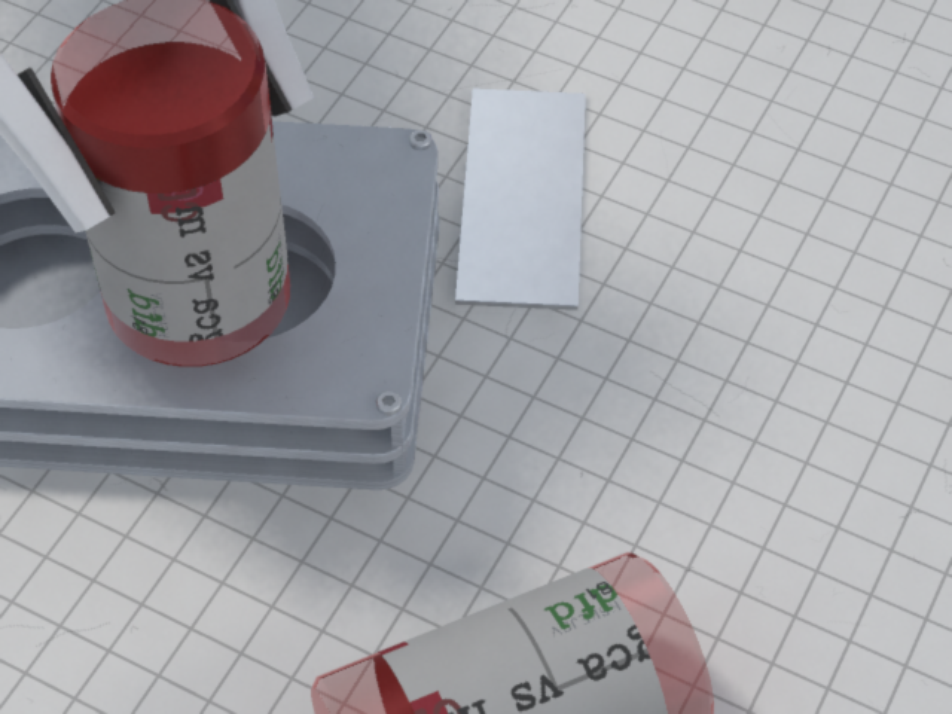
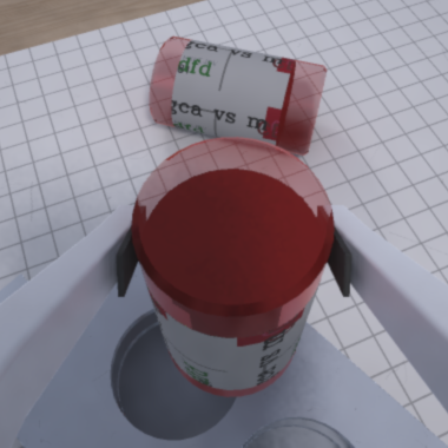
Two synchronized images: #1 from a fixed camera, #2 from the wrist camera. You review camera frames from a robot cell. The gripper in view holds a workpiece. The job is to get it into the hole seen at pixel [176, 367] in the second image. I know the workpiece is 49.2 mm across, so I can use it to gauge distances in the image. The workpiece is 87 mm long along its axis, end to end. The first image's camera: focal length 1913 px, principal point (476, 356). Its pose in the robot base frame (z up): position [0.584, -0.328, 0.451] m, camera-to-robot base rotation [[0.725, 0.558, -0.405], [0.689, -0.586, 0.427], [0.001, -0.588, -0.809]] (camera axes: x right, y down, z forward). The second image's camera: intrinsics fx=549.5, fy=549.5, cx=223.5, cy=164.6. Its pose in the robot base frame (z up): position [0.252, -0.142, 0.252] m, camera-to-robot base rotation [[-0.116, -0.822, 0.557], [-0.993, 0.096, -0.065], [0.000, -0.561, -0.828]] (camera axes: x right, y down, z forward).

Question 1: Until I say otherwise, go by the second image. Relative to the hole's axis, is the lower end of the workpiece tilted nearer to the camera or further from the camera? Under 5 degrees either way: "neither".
neither
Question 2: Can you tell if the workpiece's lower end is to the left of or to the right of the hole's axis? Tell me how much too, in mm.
22.1 mm right
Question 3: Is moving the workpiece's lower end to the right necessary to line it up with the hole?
No
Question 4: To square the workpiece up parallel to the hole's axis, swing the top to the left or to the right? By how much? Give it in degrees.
1 degree right
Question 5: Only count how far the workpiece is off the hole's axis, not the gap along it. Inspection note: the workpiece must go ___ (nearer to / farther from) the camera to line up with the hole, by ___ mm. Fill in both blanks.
Nearer to, 7.7 mm
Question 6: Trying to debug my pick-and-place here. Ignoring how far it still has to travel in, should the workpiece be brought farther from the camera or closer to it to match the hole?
Closer
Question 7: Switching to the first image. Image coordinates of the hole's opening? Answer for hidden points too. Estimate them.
(245, 269)
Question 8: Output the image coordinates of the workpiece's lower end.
(198, 296)
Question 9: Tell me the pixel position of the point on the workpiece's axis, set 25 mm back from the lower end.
(187, 236)
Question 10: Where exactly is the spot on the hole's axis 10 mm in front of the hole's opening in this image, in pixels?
(241, 246)
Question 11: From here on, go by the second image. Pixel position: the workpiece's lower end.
(231, 327)
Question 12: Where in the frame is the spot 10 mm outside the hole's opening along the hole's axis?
(174, 360)
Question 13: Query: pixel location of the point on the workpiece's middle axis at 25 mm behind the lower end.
(231, 304)
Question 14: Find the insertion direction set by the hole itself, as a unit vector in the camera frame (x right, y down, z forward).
[0.00, 0.56, 0.83]
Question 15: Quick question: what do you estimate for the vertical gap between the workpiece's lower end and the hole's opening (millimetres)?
15.0
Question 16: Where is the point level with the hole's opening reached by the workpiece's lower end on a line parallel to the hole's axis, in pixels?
(231, 339)
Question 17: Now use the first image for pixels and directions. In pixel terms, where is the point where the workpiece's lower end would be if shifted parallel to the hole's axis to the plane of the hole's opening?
(204, 330)
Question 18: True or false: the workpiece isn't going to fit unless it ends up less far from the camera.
False
